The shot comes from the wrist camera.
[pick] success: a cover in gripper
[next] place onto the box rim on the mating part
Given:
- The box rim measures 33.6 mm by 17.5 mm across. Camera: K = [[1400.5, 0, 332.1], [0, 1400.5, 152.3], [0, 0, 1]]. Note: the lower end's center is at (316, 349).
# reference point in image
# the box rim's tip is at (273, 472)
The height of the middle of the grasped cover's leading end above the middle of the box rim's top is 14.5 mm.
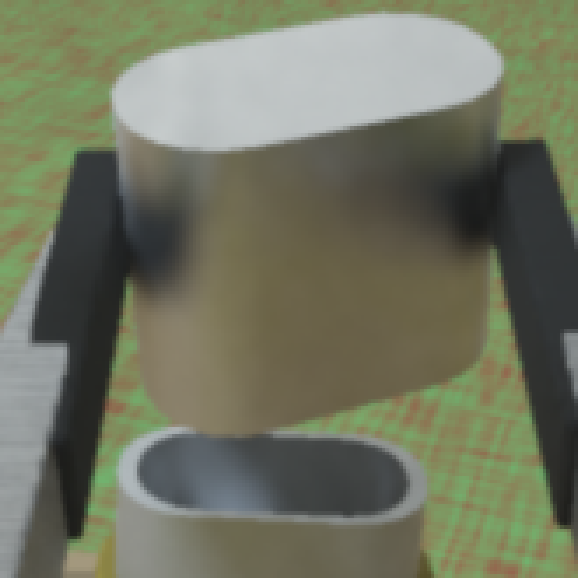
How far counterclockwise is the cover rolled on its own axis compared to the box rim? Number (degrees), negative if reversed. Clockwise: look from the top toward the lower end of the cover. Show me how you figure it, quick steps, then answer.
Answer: Across its lower end, its midline runs from (145, 393) to (474, 308)
Matched to the box rim, that would run from (139, 353) to (492, 345)
So it's rolled about 21° counterclockwise
=> 21
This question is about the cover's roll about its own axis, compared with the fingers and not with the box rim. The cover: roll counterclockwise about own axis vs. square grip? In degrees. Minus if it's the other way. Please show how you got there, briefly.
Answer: Across its lower end, its midline runs from (145, 393) to (474, 308)
Square in the fingers, that would run from (139, 353) to (492, 345)
So it's rolled about 21° counterclockwise
=> 21
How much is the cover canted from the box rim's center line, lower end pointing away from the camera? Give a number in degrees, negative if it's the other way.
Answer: 11
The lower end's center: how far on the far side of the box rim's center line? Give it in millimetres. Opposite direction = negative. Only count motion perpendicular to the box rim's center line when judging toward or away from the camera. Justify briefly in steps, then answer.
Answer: Lower end at (316, 349), box rim at (273, 472)
Gap along the axis ≈ 14.5 mm
Pushed straight on, it lands at (306, 466)
Its miss has a component of 9.0 px away from the camera
Scale that way ≈ 5.04 px/mm
Offset = 9.0 / 5.04 = 1.8 mm
=> 1.8
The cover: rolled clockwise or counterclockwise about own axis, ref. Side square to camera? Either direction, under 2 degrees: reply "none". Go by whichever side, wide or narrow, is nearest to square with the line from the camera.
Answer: Counterclockwise
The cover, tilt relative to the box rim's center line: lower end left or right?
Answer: Right
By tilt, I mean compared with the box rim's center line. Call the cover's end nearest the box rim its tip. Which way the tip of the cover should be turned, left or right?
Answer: It should be turned to the left.
